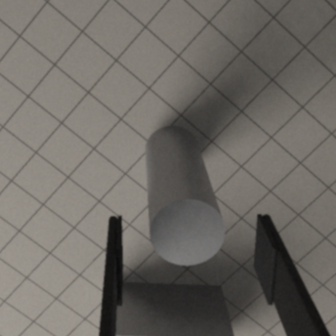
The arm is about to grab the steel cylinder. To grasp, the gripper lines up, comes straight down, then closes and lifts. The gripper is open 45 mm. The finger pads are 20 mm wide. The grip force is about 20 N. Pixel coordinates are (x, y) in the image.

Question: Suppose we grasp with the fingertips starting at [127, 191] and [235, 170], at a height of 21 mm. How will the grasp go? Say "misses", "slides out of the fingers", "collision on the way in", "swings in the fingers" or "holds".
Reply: holds
